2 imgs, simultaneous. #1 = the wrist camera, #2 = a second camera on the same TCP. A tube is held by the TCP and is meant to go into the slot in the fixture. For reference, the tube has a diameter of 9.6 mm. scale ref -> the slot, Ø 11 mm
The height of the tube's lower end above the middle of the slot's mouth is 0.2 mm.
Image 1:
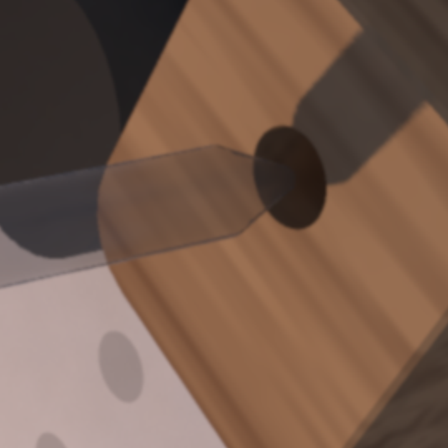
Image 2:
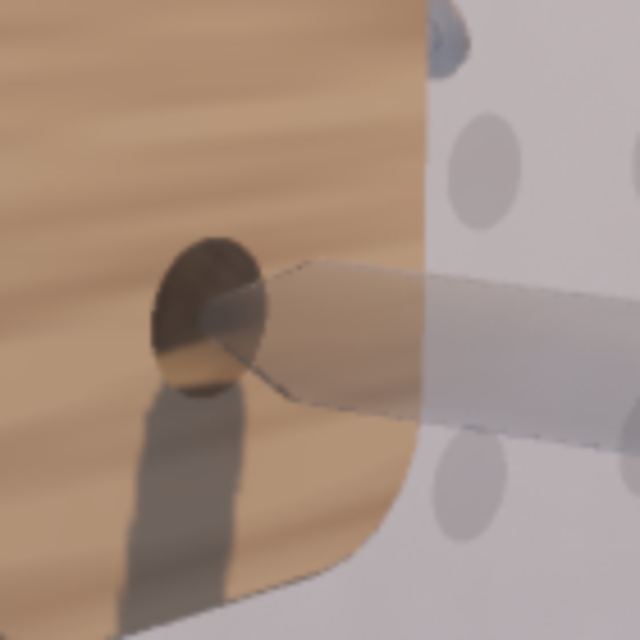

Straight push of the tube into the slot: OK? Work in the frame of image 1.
Yes. It's lined up and straight, so guide it straight in.
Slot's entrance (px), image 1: (288, 177)
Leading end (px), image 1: (287, 177)
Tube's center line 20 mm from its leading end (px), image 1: (129, 210)
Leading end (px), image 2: (212, 317)
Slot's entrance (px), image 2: (210, 317)
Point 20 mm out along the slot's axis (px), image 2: (450, 349)
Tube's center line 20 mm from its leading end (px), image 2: (452, 351)
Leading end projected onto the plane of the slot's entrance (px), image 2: (210, 317)
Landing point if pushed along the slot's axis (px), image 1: (288, 177)
